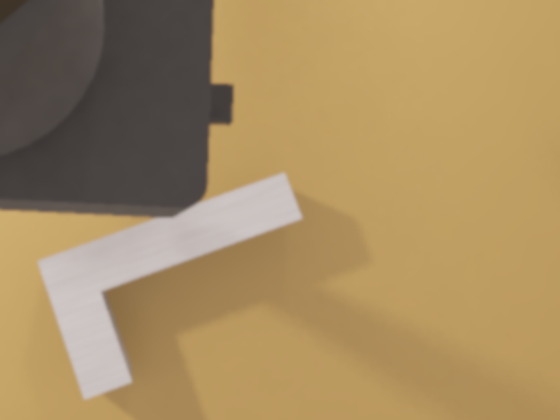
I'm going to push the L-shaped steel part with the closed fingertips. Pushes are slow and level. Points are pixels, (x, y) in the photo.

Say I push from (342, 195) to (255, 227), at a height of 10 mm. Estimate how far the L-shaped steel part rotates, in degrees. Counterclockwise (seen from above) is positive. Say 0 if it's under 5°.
0
